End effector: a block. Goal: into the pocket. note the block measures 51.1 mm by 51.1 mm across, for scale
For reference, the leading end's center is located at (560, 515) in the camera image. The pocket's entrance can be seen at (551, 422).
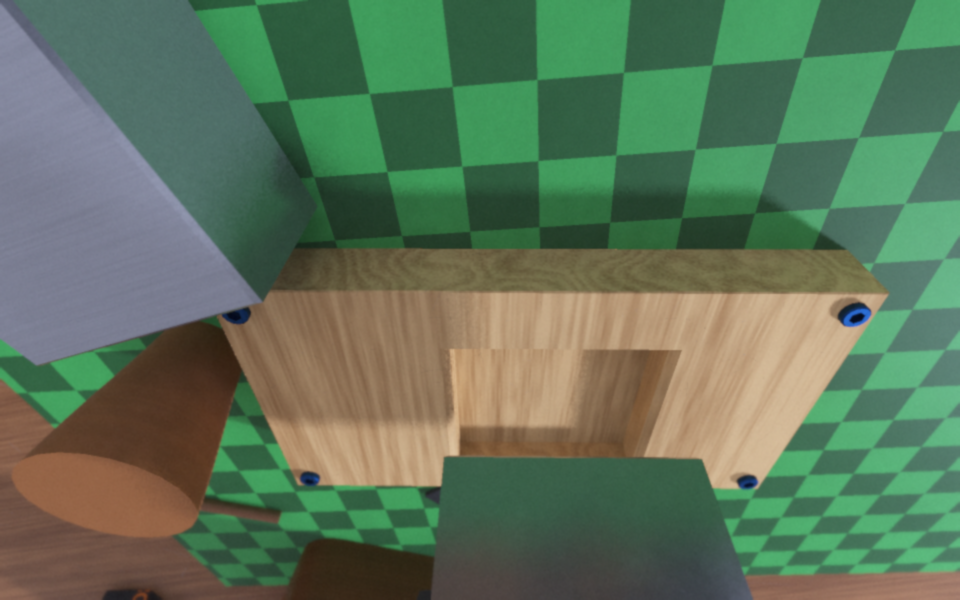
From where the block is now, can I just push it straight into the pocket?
Yes. It's lined up and straight, so push it straight in.
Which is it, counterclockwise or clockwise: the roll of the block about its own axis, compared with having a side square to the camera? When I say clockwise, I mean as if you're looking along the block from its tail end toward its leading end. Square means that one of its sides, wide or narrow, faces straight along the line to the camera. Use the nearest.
clockwise
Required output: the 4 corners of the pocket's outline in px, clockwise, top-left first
(448, 354), (671, 355), (630, 475), (458, 474)
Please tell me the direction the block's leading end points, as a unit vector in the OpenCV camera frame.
[0.01, -0.65, 0.76]
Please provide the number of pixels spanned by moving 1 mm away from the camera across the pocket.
2.2
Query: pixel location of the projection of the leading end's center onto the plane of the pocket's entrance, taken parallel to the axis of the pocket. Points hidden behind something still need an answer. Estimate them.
(550, 422)
